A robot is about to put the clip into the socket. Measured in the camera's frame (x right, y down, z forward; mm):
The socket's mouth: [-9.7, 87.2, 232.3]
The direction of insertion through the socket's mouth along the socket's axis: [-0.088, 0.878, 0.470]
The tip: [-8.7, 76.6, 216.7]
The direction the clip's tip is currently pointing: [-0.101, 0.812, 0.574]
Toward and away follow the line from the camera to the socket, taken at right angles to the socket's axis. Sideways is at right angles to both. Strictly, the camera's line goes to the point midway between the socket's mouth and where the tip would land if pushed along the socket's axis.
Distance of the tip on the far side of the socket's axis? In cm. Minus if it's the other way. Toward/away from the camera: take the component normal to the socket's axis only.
-0.87
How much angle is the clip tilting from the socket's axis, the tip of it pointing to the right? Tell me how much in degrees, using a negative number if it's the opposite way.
-1
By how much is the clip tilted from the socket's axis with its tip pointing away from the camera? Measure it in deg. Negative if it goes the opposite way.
7
